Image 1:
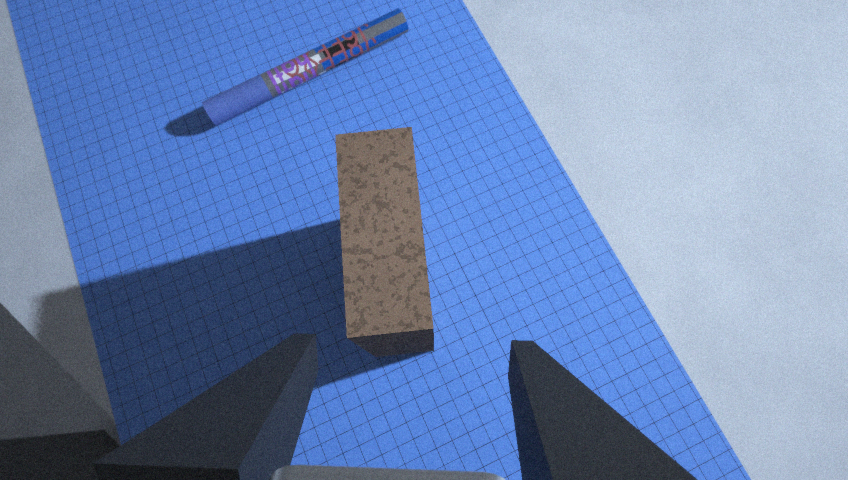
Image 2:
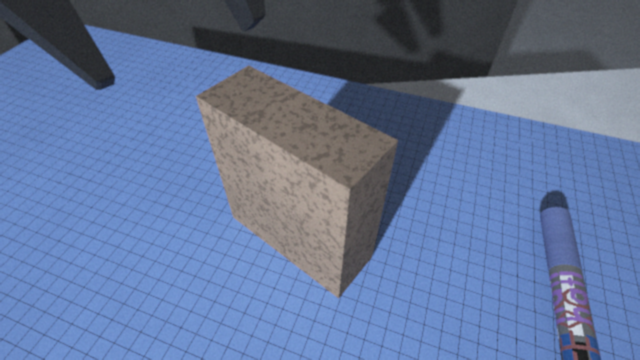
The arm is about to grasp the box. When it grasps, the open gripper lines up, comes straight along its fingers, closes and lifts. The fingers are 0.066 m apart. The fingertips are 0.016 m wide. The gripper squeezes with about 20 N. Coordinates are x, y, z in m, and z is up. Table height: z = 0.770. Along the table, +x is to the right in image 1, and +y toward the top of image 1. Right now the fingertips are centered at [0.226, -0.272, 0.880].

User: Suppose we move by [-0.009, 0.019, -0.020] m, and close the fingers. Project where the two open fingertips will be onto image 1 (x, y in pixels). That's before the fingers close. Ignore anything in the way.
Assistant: [309, 307] and [477, 312]

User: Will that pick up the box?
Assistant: Yes

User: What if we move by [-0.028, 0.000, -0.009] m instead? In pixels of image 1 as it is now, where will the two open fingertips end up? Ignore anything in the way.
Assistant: [244, 353] and [426, 359]

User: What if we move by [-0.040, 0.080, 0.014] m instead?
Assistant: [214, 125] and [394, 128]

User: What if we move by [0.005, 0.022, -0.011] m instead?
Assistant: [339, 296] and [515, 301]

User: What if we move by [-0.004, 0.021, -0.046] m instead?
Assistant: [334, 312] and [483, 316]

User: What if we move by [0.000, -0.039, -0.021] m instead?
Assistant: [323, 467] and [506, 474]

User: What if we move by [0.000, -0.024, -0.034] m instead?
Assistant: [332, 422] and [500, 428]

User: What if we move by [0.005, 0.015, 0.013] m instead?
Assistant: [326, 302] and [529, 308]

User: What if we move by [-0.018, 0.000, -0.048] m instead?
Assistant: [299, 361] and [451, 366]
